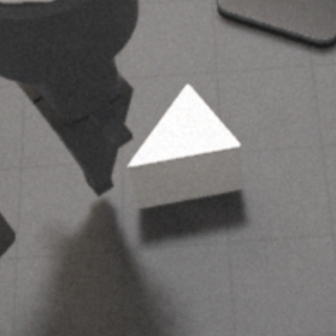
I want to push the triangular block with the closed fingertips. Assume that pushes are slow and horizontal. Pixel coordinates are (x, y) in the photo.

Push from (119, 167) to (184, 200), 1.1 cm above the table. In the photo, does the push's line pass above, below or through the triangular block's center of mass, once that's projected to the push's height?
Below it

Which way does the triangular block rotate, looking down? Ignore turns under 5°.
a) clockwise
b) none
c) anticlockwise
c
